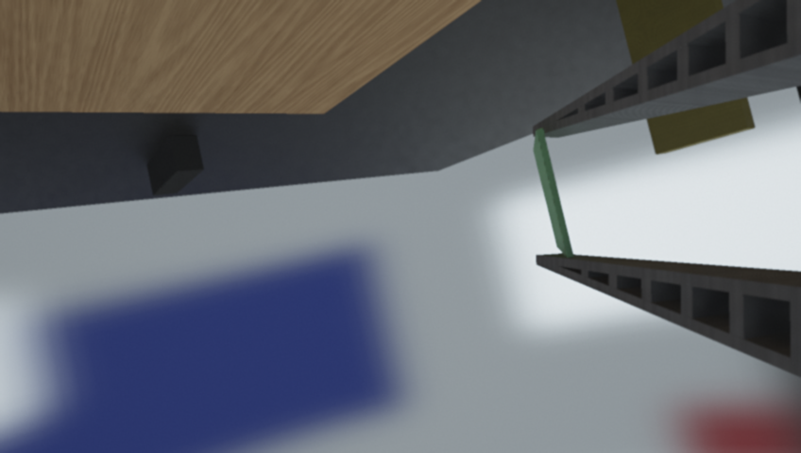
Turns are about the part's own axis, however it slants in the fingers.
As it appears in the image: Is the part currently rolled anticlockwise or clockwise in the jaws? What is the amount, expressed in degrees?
anticlockwise, 12°
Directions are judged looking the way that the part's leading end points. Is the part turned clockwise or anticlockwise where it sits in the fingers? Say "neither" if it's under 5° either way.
anticlockwise
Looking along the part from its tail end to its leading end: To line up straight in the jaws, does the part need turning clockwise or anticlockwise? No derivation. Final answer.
clockwise
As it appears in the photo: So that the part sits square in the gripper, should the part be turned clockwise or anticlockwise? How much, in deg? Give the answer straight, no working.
clockwise, 12°
